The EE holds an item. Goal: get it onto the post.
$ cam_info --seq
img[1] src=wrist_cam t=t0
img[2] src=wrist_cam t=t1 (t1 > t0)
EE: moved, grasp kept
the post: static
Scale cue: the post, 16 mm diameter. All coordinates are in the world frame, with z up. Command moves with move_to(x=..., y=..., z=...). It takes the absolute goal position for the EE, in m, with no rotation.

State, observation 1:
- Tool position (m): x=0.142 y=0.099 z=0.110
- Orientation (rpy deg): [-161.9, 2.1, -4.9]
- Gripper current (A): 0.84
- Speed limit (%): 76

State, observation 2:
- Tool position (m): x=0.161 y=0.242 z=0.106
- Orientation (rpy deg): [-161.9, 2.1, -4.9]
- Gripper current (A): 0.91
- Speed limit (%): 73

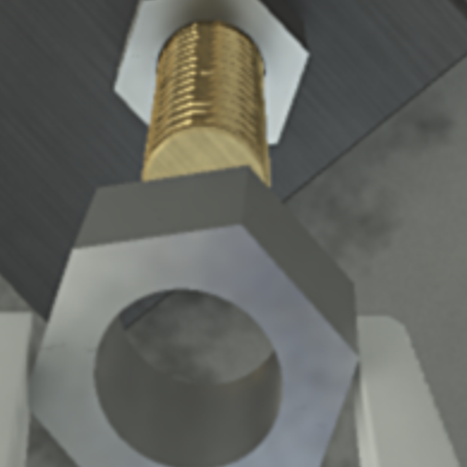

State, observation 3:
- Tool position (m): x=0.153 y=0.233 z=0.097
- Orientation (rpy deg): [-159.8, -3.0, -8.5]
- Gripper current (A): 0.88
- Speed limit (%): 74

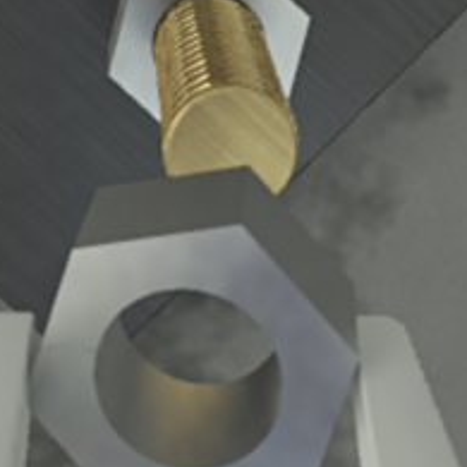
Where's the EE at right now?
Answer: x=0.153 y=0.233 z=0.097
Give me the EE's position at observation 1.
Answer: x=0.142 y=0.099 z=0.110
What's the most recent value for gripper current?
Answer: 0.88 A
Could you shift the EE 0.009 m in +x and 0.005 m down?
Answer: move_to(x=0.162, y=0.233, z=0.092)
